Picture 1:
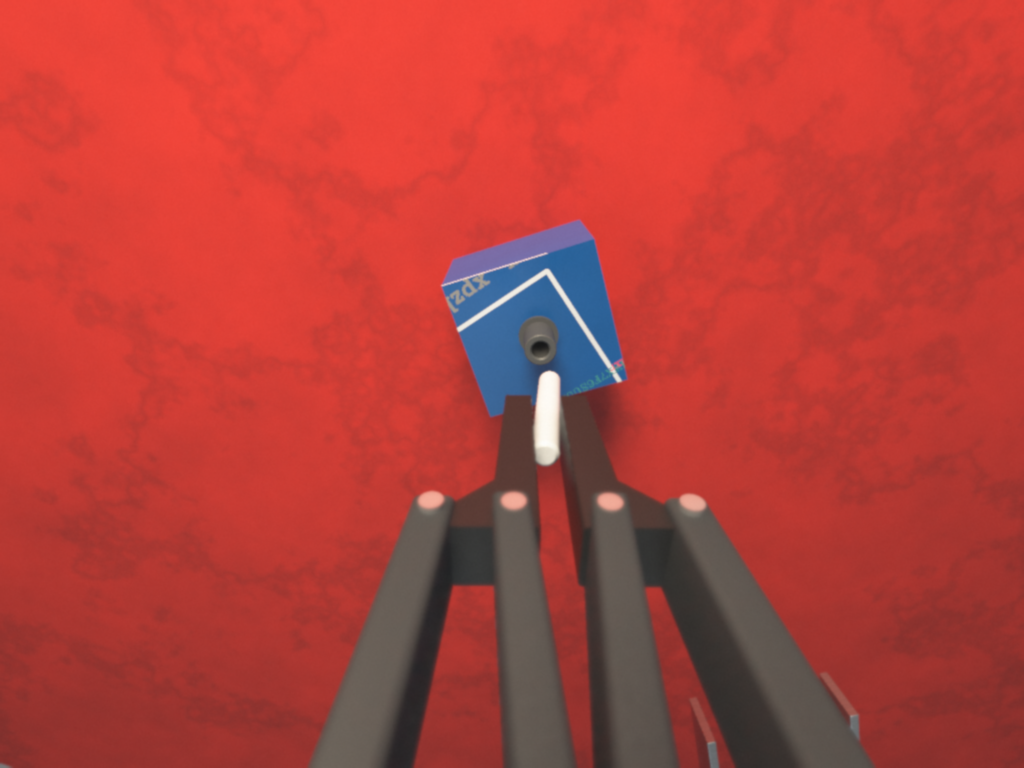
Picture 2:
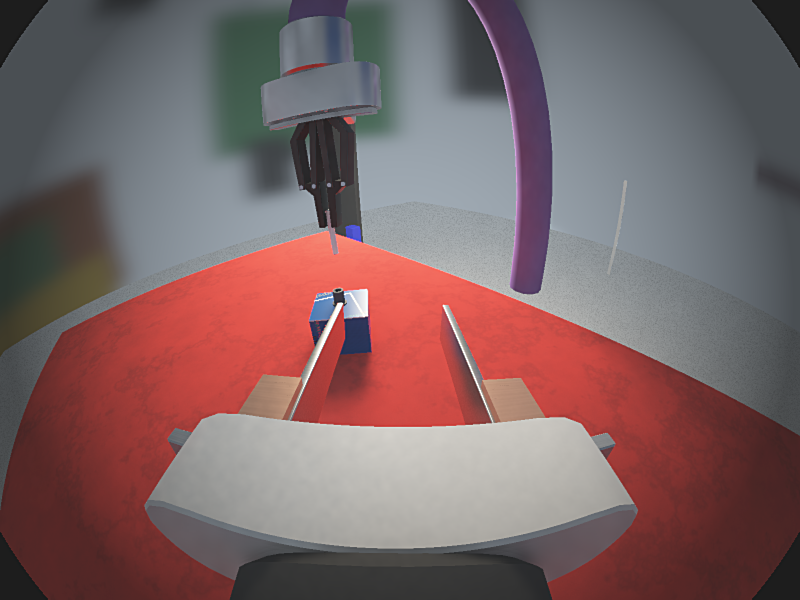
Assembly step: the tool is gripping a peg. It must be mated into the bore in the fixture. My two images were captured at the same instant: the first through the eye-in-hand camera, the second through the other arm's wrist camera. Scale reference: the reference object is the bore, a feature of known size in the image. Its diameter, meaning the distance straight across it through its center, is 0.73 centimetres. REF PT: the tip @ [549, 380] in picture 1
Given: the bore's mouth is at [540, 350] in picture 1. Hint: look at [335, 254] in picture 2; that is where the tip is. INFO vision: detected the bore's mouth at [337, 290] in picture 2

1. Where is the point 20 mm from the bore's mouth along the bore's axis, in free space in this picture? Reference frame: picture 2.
[335, 274]
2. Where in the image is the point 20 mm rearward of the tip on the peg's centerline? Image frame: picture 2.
[332, 236]
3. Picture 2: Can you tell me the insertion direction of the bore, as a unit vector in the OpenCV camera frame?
[0.03, 0.88, 0.48]
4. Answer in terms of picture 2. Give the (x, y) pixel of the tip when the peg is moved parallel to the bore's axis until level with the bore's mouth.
[340, 287]
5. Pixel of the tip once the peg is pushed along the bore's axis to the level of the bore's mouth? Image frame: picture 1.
[542, 335]
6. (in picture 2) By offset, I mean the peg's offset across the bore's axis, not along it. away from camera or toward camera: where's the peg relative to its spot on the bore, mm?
away from camera, 5 mm
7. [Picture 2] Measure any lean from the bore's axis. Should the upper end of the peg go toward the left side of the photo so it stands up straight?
No
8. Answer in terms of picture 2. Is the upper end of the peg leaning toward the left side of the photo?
Yes
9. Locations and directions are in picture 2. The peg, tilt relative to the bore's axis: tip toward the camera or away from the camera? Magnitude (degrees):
6° toward
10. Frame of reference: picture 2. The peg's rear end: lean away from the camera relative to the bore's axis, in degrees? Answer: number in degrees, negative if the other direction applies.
6
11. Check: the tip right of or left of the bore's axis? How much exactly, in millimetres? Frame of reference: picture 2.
3 mm right
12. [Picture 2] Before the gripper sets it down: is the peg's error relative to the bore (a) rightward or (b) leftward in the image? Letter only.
a
